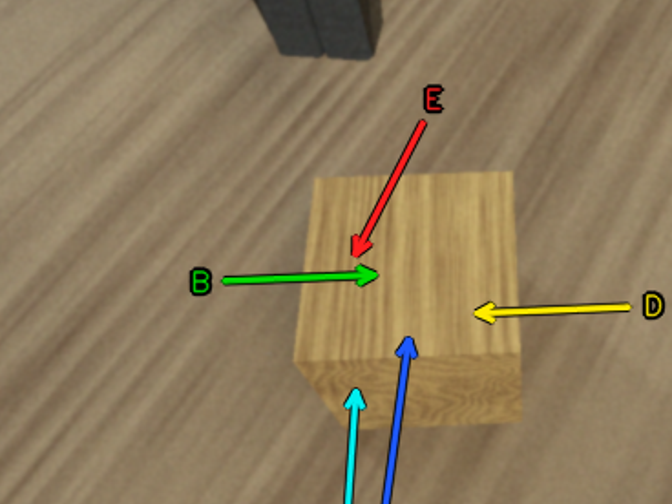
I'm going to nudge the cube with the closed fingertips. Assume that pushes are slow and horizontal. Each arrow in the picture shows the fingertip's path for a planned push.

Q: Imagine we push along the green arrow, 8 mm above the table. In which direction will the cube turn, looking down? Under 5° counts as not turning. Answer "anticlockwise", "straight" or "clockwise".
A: clockwise

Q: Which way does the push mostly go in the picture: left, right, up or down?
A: right

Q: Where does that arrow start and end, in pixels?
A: From [224, 280] to [373, 275]
